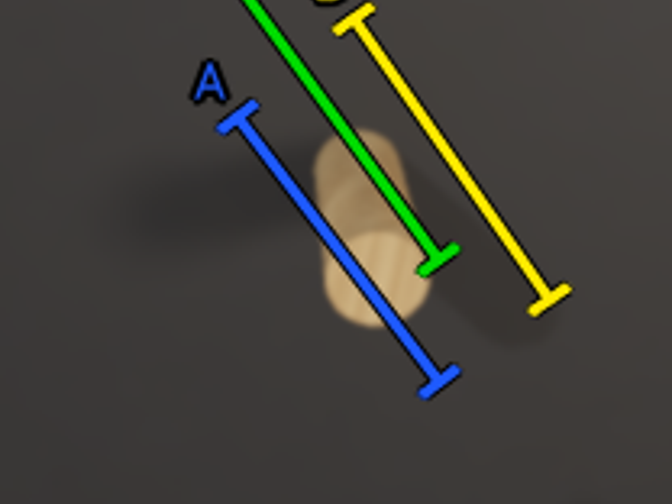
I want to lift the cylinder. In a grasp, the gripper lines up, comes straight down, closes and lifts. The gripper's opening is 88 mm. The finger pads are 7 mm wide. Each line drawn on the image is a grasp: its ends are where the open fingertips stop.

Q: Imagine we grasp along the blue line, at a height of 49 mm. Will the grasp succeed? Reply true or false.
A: true
